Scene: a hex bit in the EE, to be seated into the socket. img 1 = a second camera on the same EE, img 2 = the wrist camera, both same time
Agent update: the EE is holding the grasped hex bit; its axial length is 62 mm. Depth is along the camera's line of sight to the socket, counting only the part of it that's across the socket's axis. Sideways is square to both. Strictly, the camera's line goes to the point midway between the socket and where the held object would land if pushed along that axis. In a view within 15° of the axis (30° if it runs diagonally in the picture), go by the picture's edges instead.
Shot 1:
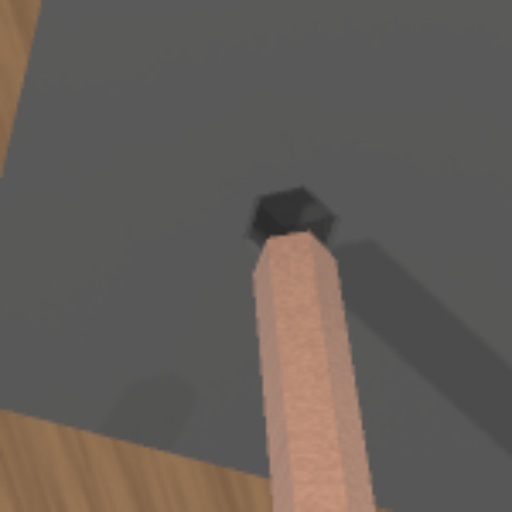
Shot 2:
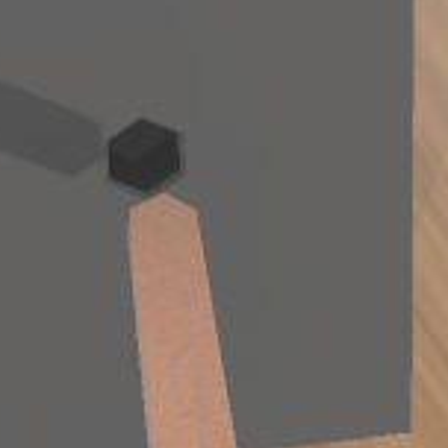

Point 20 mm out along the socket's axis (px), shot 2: (188, 273)
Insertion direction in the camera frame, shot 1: [0.10, -0.48, 0.87]
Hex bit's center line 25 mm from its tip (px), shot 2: (185, 401)

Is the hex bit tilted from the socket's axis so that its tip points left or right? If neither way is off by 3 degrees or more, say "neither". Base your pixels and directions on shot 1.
Left

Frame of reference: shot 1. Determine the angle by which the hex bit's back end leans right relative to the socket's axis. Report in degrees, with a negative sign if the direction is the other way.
6
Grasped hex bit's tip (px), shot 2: (161, 225)

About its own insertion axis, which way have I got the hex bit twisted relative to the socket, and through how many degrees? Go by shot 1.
Clockwise, through 5 degrees.

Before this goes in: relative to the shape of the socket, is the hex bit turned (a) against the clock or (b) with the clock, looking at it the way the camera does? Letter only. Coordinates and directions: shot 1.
b
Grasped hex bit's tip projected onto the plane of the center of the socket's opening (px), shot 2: (144, 178)
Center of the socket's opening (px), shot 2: (144, 157)
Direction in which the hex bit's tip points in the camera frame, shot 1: [0.00, -0.49, 0.87]
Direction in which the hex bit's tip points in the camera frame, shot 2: [0.00, -0.49, 0.87]
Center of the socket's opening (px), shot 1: (291, 230)
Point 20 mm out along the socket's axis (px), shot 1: (277, 368)

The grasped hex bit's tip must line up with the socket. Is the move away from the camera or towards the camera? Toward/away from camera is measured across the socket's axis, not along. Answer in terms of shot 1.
Away
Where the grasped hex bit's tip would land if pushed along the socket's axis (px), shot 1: (299, 209)
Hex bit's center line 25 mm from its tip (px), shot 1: (318, 463)
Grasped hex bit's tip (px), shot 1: (294, 264)

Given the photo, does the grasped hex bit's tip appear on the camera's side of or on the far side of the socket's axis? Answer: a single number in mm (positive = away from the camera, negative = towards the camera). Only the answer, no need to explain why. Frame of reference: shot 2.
2

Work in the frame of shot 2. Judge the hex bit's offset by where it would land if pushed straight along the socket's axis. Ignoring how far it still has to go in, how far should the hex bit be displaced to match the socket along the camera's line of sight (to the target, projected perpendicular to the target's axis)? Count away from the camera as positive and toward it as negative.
-2 mm
